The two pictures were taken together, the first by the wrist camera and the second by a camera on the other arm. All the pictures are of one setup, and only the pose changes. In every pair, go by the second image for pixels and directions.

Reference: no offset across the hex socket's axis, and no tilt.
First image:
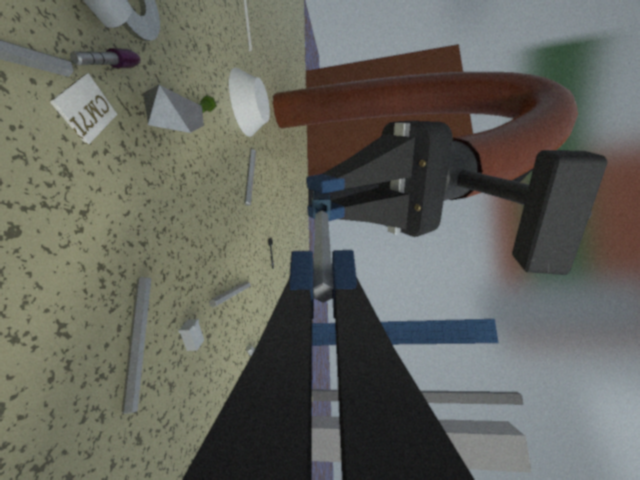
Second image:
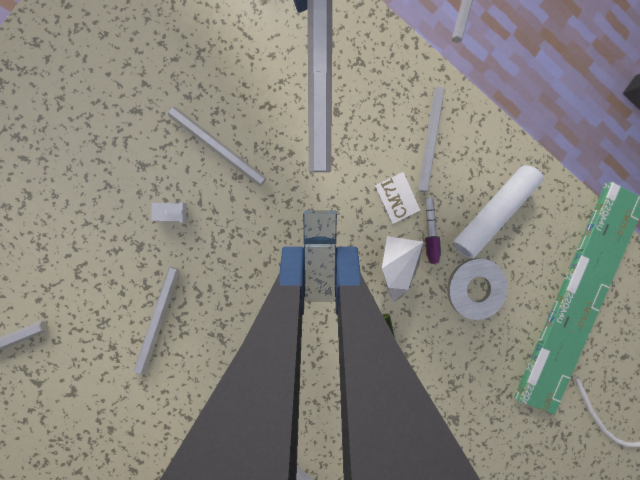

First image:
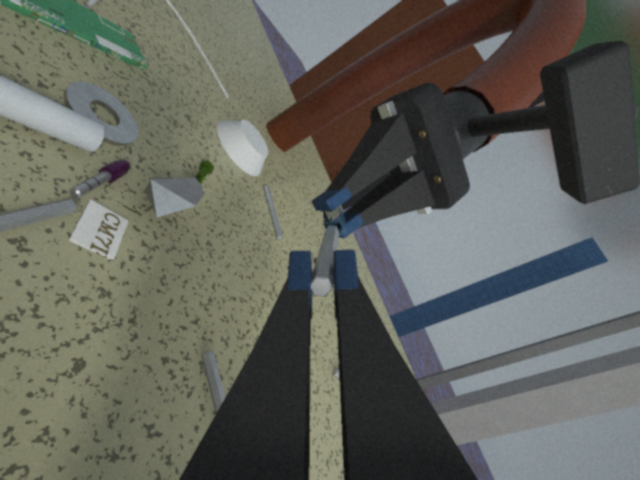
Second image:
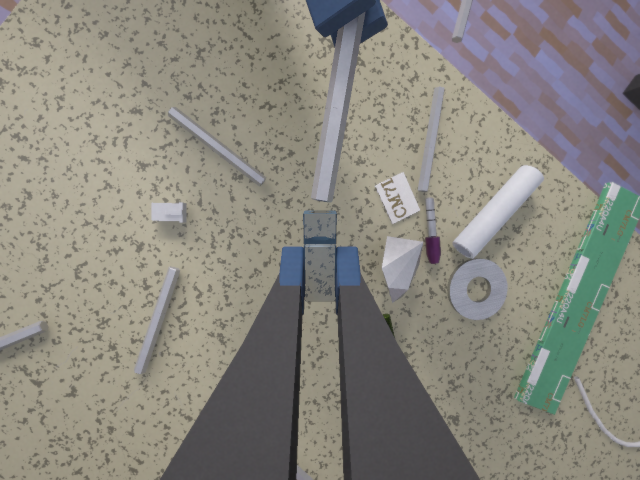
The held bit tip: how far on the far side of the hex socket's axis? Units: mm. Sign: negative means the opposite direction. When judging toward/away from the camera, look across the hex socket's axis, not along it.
+2.3

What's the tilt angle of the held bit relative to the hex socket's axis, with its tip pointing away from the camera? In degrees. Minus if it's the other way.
-1
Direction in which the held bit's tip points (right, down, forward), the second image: [-0.17, 0.97, 0.18]
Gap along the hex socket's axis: 3.9 mm

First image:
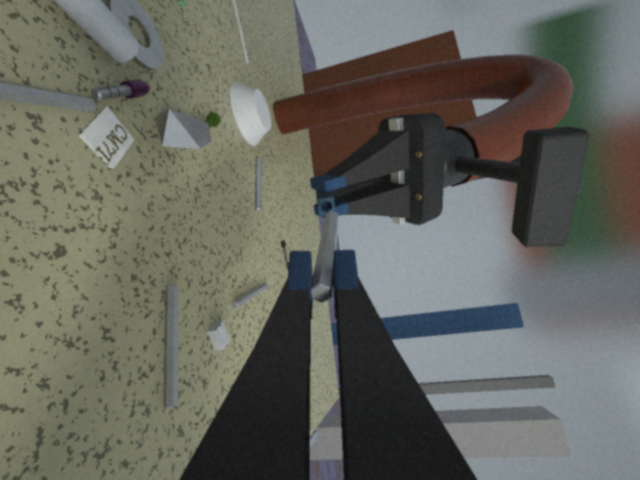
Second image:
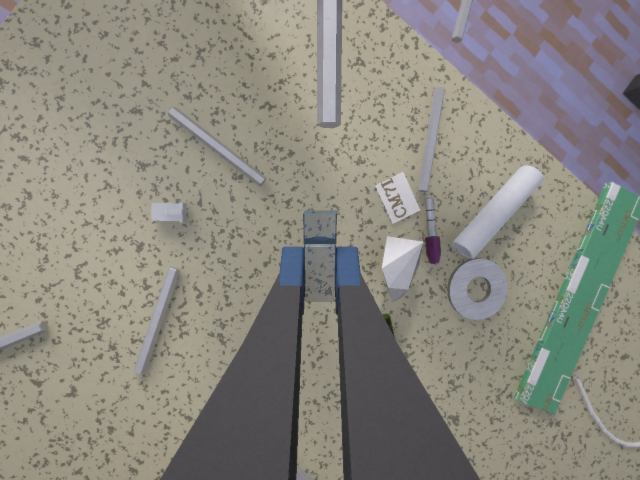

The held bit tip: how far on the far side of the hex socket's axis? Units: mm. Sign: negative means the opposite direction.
-3.0

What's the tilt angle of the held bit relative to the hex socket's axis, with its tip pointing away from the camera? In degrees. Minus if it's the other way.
-5
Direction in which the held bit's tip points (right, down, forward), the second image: [-0.01, 0.99, 0.11]
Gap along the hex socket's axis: 29.6 mm

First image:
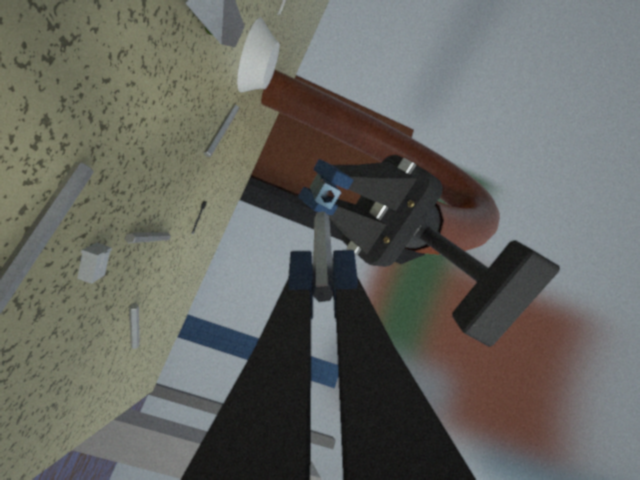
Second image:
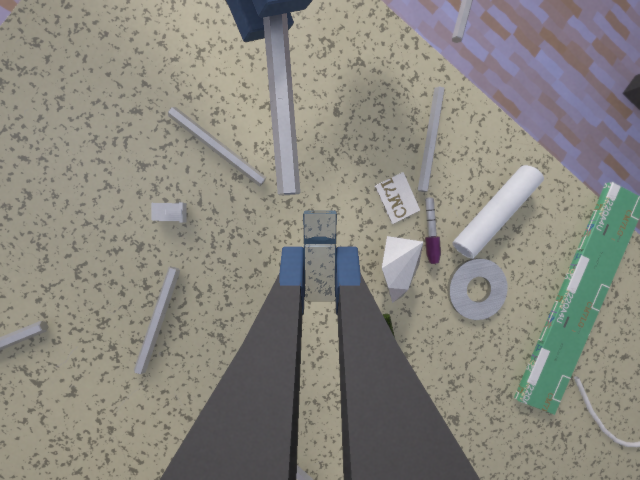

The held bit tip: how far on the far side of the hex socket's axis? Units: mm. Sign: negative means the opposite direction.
-0.8

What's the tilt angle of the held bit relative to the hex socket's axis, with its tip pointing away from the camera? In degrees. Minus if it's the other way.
-6
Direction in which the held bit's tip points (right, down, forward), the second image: [0.07, 0.99, 0.09]
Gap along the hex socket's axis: 6.4 mm
